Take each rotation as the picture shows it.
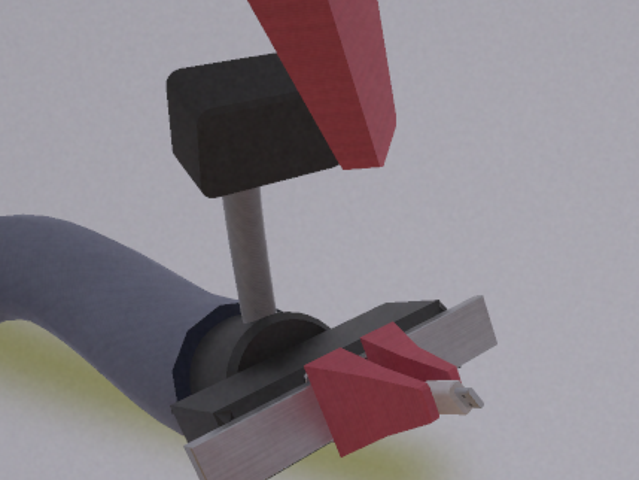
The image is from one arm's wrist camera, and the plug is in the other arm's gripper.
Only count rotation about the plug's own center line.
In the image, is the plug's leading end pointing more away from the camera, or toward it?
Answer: Toward

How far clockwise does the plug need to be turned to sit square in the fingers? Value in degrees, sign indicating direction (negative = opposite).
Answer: 21
